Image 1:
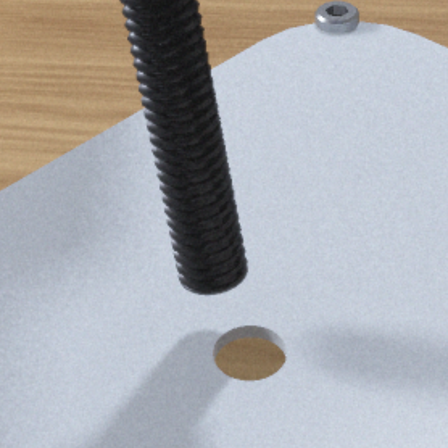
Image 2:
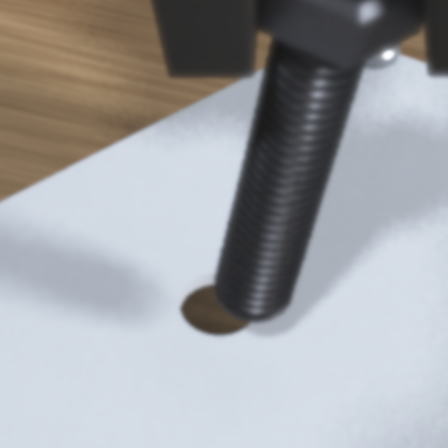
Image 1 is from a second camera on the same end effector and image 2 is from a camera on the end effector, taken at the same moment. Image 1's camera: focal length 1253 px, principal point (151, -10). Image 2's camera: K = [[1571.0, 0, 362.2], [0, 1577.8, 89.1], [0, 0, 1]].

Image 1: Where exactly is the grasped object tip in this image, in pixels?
(214, 275)

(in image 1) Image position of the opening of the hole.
(249, 352)

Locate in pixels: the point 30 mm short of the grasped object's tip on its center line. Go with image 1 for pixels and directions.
(165, 31)

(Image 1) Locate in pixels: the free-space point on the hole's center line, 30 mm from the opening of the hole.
(235, 133)

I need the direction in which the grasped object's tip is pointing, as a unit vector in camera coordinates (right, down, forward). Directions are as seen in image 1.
[0.18, 0.91, 0.37]

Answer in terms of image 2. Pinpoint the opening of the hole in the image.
(219, 303)

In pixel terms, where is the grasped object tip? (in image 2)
(252, 289)

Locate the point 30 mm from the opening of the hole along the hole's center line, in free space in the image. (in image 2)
(230, 95)

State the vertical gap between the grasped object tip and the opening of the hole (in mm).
7.8 mm

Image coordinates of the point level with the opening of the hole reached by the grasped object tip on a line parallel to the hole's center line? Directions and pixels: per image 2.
(249, 338)

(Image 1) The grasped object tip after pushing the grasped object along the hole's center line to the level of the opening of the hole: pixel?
(218, 327)

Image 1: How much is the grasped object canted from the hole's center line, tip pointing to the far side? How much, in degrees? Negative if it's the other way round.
-8

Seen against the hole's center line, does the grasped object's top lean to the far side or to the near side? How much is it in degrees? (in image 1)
far side, 8°

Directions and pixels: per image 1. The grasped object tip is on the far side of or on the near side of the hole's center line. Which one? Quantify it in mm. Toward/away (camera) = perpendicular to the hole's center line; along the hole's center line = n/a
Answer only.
far side, 4.1 mm

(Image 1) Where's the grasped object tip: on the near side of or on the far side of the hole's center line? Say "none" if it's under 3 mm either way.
far side

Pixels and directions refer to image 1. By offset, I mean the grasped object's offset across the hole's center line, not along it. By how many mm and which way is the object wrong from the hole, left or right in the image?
3.3 mm left

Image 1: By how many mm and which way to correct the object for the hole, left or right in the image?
3.3 mm right

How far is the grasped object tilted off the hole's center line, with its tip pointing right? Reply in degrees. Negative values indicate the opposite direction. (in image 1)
+6

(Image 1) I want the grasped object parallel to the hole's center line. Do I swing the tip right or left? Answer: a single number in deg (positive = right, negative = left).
-6

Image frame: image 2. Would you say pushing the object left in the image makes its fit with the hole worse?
No

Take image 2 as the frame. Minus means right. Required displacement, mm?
3.3 mm
